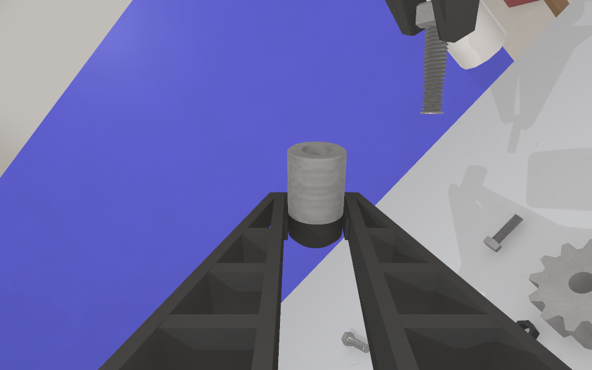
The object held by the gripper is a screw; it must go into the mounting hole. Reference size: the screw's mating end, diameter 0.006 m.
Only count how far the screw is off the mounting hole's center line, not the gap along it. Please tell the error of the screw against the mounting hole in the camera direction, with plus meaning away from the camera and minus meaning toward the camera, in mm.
+19.1 mm

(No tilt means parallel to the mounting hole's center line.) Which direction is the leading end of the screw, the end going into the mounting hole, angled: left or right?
right

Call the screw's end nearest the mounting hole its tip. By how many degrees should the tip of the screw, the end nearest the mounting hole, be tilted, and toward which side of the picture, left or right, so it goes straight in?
3.2° to the left

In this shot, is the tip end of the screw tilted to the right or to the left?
It's tilted to the right.

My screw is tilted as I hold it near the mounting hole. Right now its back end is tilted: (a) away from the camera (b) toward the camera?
a

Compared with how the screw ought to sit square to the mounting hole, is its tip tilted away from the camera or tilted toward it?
Toward it

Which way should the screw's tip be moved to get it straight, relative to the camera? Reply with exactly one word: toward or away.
away

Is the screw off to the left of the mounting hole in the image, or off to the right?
It's off to the right.

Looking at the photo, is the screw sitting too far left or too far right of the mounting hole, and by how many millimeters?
Too far right, 26.7 mm

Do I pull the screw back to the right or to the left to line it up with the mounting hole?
left
